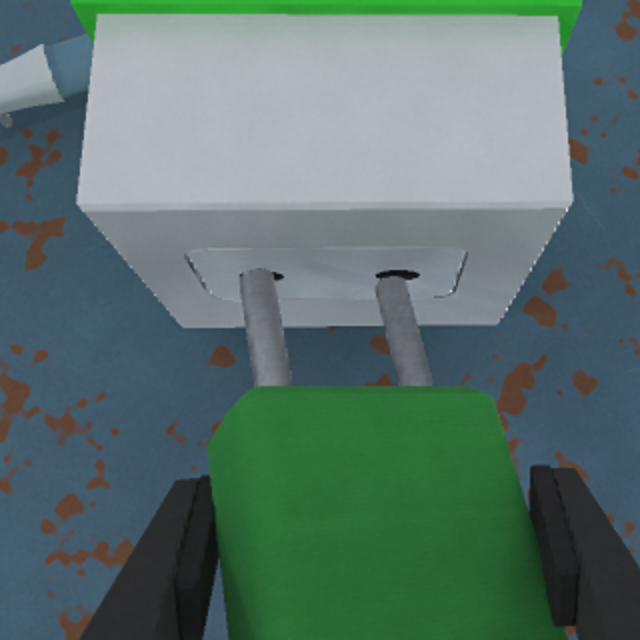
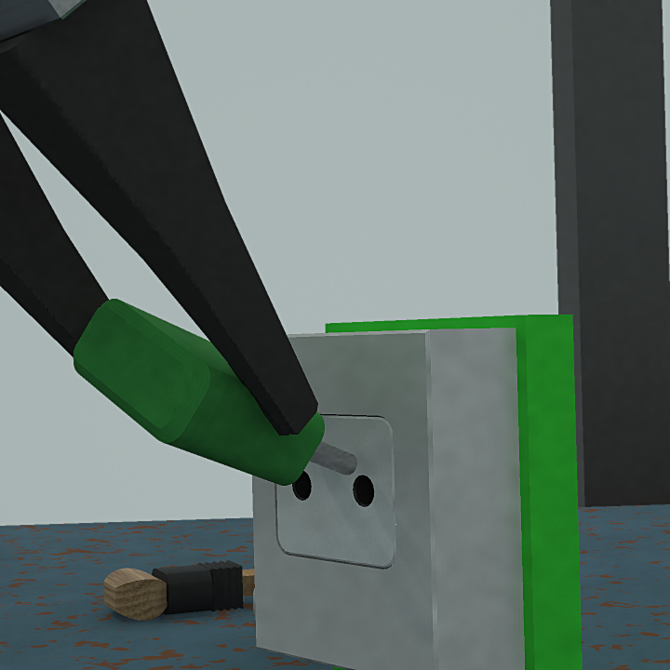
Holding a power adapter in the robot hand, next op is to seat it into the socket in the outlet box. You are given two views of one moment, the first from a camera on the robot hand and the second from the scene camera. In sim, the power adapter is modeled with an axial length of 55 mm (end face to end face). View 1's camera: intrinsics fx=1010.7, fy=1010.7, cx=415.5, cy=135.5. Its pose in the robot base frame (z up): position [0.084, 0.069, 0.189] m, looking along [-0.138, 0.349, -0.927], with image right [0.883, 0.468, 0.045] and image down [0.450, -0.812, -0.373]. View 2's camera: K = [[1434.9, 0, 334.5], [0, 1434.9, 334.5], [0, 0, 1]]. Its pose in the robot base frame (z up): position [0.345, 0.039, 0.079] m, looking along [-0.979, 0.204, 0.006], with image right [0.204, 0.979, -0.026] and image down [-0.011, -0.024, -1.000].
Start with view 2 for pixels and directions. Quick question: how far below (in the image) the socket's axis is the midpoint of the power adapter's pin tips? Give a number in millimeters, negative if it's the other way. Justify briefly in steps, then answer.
Tip at [319, 442], socket at [331, 488]
Gap along the axis ≈ 2.8 mm
Pushed straight in, it lands at [329, 441]
Its miss has a component of 46.5 px up in the image
Scale that way ≈ 5.0 px/mm
Offset = 46.5 / 5.0 = 9.3 mm
=> -9.3
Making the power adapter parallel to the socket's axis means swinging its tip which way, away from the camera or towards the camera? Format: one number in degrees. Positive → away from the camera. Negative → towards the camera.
-14
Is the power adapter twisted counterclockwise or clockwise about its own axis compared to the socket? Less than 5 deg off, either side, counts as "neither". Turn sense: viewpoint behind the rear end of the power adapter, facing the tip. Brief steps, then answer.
Across its tip, its midline runs from [313, 451] to [324, 433]
Matched to the socket, that would run from [317, 452] to [321, 432]
So it's rolled about 25° clockwise
=> Clockwise
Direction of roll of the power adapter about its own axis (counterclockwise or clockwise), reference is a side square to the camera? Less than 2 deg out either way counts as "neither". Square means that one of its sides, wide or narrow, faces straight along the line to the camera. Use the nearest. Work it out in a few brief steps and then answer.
Across its tip, its midline runs from [313, 451] to [324, 433]
Square to the camera, that would run from [315, 452] to [323, 432]
So it's rolled about 11° clockwise
=> Clockwise
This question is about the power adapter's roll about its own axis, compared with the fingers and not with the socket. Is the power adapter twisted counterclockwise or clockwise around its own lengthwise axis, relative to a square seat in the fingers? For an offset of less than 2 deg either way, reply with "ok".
Clockwise
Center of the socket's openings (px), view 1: [329, 276]
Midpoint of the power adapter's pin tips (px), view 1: [325, 279]
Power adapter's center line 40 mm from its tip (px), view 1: [392, 594]
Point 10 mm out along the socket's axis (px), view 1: [329, 347]
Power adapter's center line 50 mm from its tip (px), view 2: [149, 372]
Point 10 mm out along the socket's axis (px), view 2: [293, 492]
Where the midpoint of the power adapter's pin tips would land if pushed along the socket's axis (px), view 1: [325, 258]
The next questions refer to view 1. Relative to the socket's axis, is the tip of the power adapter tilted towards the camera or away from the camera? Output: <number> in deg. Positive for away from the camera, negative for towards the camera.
19
